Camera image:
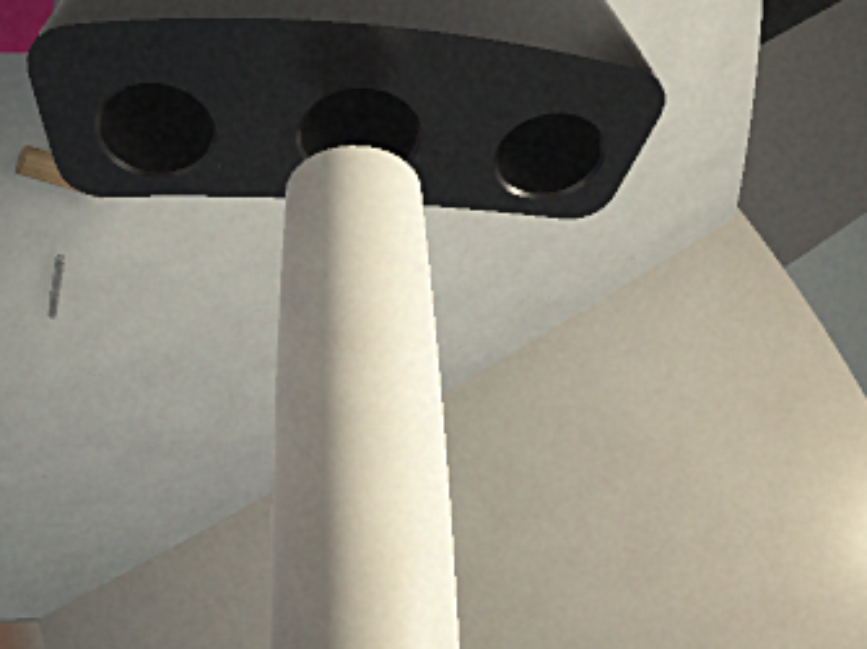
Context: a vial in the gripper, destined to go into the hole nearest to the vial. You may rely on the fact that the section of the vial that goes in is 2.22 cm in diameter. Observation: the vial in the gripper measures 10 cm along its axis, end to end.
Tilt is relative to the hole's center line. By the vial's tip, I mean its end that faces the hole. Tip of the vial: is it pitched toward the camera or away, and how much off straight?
Toward, 2°

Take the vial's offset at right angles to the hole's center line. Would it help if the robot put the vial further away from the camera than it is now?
Yes

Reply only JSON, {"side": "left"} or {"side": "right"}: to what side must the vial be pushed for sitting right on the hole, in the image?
{"side": "right"}

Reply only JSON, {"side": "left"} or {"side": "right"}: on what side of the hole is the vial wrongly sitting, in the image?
{"side": "left"}
